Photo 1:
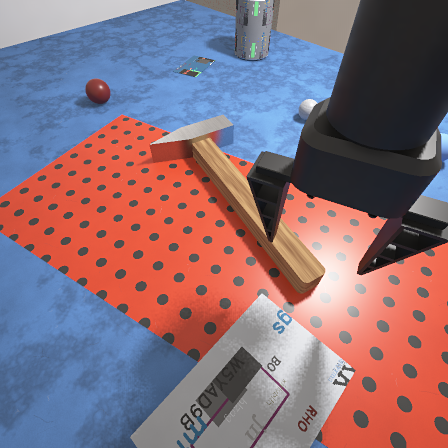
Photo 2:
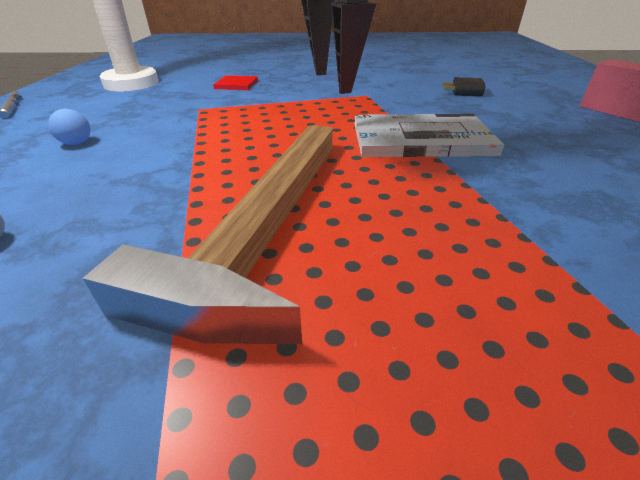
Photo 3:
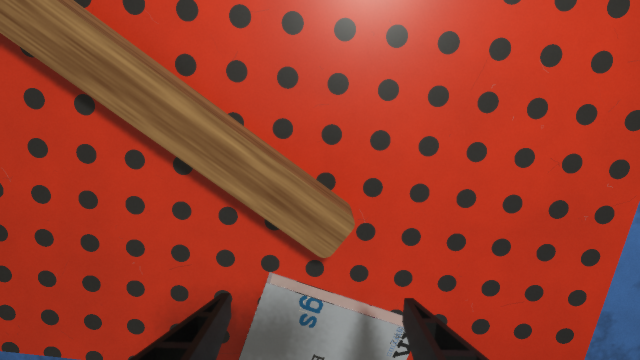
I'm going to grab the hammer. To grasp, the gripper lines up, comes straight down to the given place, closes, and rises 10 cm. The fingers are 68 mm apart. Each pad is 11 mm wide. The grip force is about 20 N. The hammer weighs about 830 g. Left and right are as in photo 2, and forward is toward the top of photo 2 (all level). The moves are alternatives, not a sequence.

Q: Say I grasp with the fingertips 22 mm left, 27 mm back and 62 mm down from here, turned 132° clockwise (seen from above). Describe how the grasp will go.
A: It swings in the fingers, since they grip too far from its center of mass.

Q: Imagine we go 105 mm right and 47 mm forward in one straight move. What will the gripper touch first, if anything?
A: Nothing

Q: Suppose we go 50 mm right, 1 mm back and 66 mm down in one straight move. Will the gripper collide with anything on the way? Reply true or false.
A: true

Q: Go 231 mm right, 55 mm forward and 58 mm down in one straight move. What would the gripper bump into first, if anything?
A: Nothing

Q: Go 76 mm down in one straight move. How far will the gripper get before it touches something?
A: About 72 mm

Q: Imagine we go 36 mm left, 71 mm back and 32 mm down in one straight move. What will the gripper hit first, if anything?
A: Nothing
